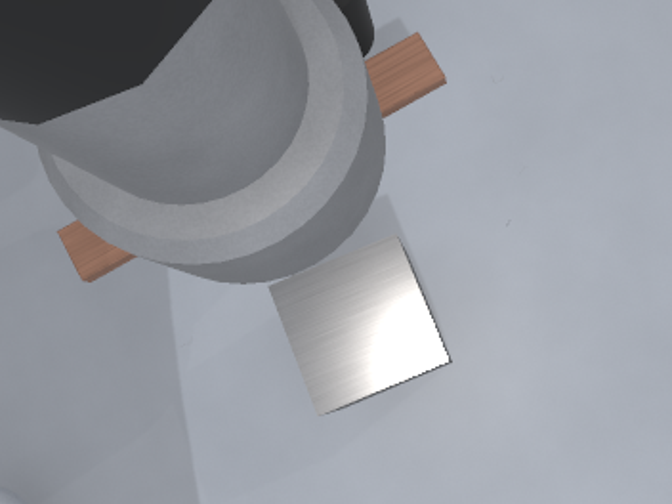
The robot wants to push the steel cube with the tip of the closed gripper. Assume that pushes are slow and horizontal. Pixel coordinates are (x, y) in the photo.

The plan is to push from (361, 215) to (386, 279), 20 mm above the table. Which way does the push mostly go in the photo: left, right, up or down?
down

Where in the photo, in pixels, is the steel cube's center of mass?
(367, 327)

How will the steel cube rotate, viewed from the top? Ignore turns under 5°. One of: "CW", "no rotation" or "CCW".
CW
